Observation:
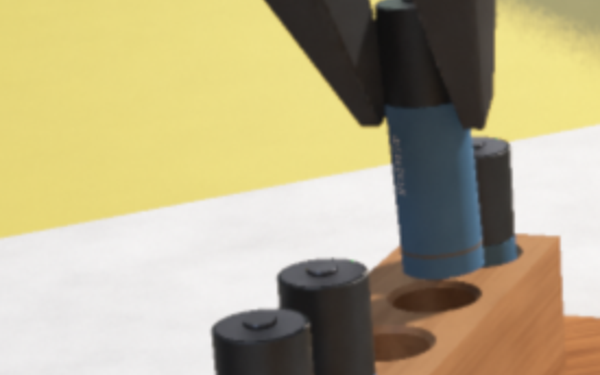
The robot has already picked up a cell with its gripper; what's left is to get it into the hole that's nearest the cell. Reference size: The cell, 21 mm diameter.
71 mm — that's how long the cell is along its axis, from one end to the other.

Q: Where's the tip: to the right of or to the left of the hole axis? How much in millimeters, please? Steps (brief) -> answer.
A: Tip at (443, 267), hole at (434, 296)
Gap along the axis ≈ 7.6 mm
Pushed straight in, it lands at (445, 295)
Its miss has a component of 10.9 px right
Scale that way ≈ 3.89 px/mm
Offset = 10.9 / 3.89 = 2.8 mm
=> 2.8 mm right
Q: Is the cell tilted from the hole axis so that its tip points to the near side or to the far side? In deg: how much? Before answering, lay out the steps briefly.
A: Tip at (443, 267)
50 mm back along its center line: (423, 78)
If it were straight, that would be at (432, 78)
The difference has a component of 1.2 px to the far side
At about 1.0 px/mm, that's 1.2 / 1.0 = 1.2 mm
Its top leans asin(1.2 / 50) = 1° that way, so its tip points to the near side
=> 1° to the near side
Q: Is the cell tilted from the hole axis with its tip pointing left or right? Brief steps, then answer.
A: Tip at (443, 267)
50 mm back along its center line: (423, 78)
If it were straight, that would be at (432, 78)
The difference has a component of 8.1 px left
At about 4.01 px/mm, that's 8.1 / 4.01 = 2.0 mm
Its top leans asin(2.0 / 50) = 2° that way, so its tip points right
=> right
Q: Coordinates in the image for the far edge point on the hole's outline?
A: (433, 281)
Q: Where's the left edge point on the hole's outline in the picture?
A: (392, 298)
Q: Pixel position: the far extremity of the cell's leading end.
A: (442, 255)
